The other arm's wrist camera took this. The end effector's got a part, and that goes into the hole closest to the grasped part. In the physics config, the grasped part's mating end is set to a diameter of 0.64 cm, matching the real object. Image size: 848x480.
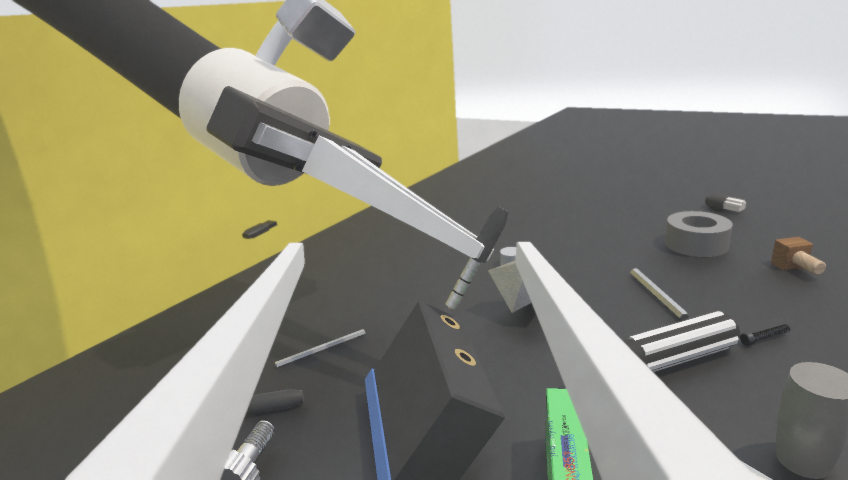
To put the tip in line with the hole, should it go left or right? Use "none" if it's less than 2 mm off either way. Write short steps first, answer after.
Tip at [449, 307], hole at [450, 321]
Gap along the axis ≈ 5.8 mm
Pushed straight in, it lands at [444, 316]
Its miss has a component of 7.8 px left
Scale that way ≈ 1.9 px/mm
Offset = 7.8 / 1.9 = 4.1 mm
So: Right

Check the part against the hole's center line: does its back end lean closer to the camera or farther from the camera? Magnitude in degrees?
5° farther
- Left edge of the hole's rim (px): [444, 318]
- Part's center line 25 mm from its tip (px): [472, 266]
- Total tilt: 7°
